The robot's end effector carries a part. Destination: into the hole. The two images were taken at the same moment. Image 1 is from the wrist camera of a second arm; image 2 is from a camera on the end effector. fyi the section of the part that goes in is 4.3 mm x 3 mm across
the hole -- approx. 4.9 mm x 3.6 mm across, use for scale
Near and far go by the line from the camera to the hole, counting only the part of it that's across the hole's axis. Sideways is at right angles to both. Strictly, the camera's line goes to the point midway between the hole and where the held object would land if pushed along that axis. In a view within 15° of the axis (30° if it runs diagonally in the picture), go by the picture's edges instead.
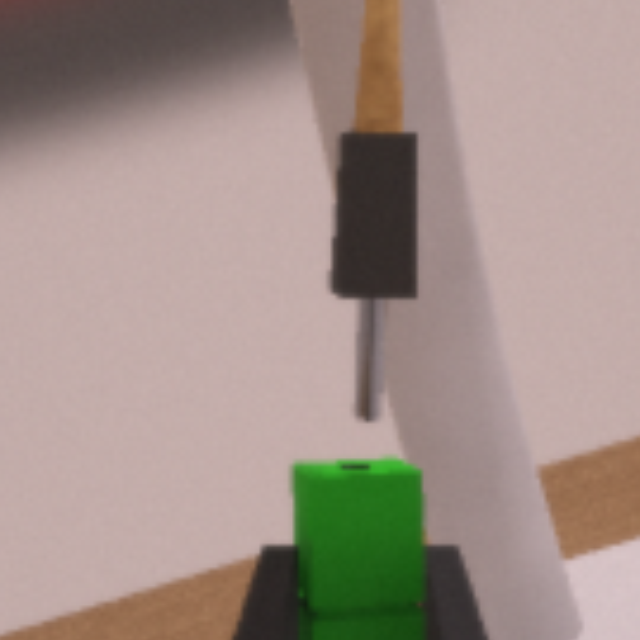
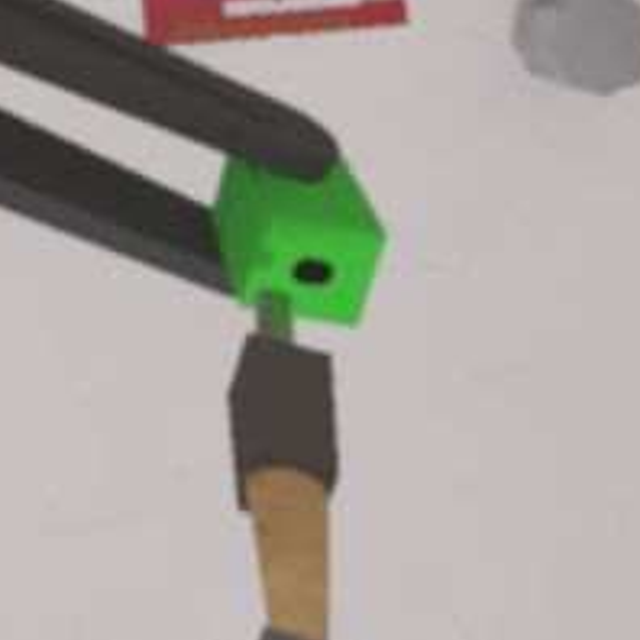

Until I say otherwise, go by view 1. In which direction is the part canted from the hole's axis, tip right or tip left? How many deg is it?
4° left
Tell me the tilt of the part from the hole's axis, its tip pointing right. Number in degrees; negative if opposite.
-4
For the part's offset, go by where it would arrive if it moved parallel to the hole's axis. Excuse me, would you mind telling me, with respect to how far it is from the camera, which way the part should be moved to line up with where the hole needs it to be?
Farther from the camera
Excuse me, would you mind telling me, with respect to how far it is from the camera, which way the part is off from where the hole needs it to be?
Too near the camera
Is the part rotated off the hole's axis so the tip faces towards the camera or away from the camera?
Away
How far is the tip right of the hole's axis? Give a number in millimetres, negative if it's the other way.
1.8
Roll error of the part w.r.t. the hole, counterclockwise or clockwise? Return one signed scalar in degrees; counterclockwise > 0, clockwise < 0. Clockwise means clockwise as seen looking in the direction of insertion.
-1
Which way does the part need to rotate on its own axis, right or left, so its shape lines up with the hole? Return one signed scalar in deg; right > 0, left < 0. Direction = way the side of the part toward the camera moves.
1
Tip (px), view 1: [367, 417]
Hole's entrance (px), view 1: [354, 467]
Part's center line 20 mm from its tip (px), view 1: [374, 239]
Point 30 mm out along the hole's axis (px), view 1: [345, 213]
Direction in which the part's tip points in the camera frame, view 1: [-0.03, 0.98, 0.17]
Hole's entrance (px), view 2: [312, 272]
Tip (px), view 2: [272, 298]
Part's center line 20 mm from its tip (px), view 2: [281, 412]
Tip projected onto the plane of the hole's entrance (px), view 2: [262, 269]
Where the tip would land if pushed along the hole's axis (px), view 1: [369, 472]
